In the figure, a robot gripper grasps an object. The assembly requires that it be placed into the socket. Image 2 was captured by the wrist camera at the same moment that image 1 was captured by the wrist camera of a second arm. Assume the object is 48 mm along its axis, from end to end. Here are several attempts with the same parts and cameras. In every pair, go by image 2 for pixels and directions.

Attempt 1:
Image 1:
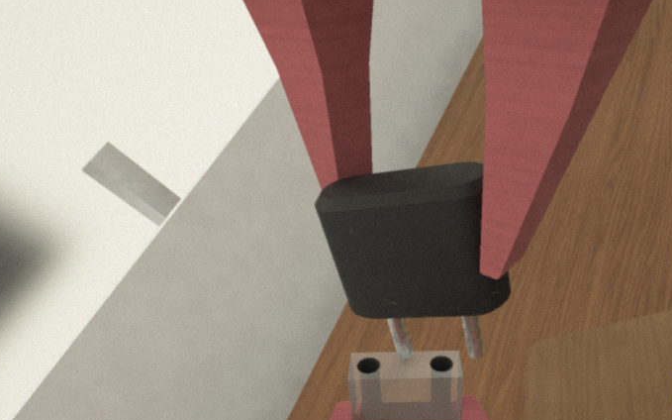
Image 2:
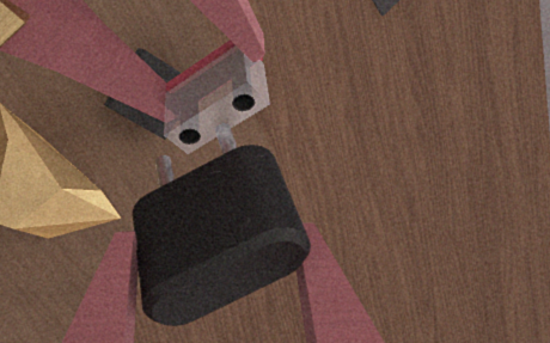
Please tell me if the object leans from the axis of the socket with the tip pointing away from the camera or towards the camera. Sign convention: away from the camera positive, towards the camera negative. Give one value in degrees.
6
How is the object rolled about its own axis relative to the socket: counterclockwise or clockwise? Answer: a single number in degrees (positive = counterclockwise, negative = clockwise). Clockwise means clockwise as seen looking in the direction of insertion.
-13
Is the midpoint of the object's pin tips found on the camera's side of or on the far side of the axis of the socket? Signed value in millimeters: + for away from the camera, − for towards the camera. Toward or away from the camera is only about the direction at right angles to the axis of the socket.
7
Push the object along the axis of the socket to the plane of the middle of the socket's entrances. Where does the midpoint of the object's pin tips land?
(192,138)

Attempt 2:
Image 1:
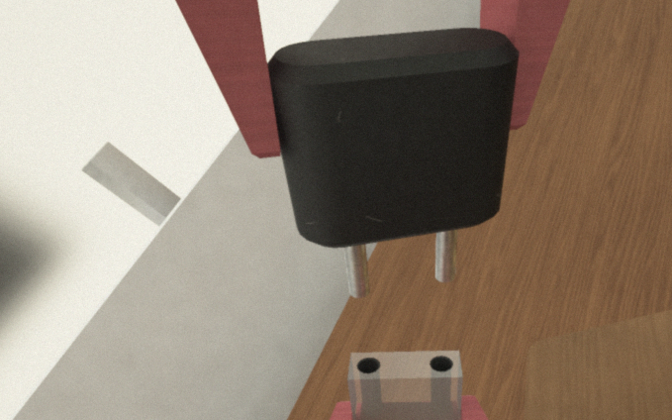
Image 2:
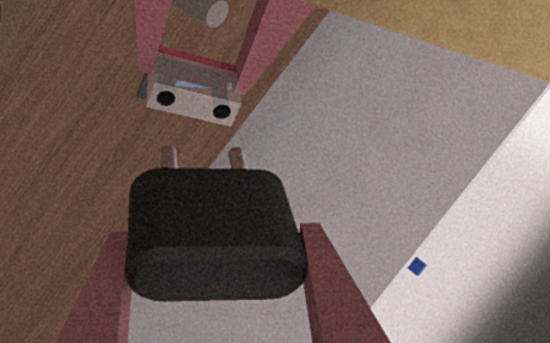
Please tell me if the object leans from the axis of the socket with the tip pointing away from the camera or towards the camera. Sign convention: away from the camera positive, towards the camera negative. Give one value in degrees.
7
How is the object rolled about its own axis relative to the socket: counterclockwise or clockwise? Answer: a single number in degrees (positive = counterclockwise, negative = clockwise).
13
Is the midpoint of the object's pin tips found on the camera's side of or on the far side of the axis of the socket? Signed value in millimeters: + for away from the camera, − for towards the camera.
-5
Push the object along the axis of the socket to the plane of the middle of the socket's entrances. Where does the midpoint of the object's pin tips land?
(198,91)

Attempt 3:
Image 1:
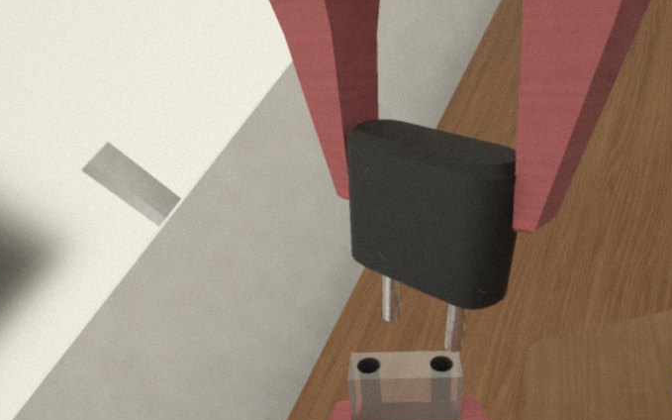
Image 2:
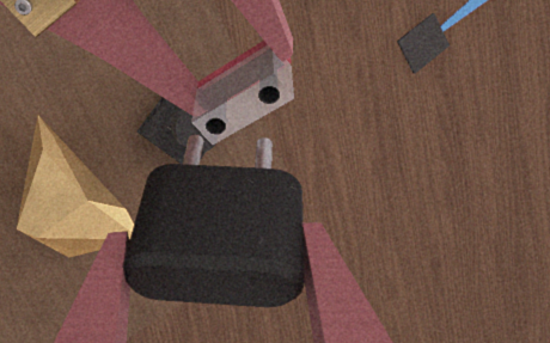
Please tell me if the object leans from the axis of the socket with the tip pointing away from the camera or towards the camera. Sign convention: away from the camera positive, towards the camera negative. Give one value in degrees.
-2
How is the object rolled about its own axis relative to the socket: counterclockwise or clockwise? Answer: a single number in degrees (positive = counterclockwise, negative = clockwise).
-36
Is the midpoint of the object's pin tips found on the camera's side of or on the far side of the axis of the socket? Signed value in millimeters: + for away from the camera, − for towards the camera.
3
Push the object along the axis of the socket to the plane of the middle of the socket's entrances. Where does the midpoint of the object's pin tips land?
(231,119)
